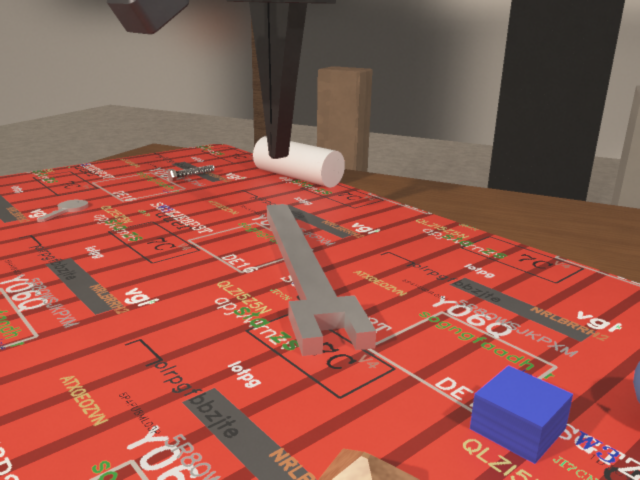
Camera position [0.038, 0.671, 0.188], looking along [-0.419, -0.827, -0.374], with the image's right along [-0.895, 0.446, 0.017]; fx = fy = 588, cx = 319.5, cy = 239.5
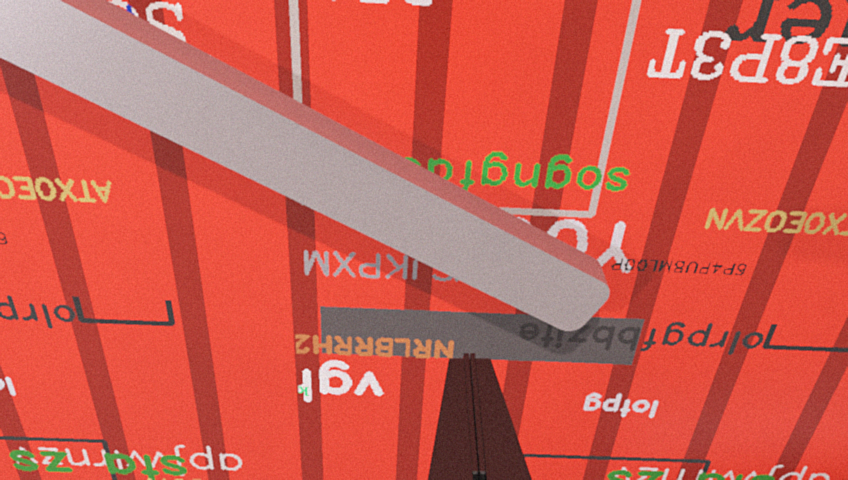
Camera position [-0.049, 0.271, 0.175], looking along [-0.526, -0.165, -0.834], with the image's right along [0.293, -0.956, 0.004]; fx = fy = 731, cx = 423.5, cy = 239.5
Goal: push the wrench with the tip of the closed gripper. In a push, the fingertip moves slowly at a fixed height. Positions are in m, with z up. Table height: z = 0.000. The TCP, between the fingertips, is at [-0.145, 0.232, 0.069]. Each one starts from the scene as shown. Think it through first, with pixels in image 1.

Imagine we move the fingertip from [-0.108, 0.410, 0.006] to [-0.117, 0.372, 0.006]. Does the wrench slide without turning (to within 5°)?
Center of mass: [303, 266]
Path: [338, 338] to [323, 307]
Looking along the push, its line passes 0.001 m right of the center of mass.
That leaves almost no lever to turn it.
Answer: Yes.

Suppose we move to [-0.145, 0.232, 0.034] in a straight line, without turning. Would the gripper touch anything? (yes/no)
Path of the gripper's tip: [278, 157] to [279, 197]
Height above the table: 0.069 m to 0.034 m
Nothing is in the way.
Answer: no

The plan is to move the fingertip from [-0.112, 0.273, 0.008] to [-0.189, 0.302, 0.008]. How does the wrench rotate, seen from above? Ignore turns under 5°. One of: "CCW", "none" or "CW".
Center of mass: [303, 266]
Path: [261, 250] to [365, 248]
Looking along the push, its line passes 0.028 m left of the center of mass.
Pushing on the left turns it clockwise.
Answer: CW
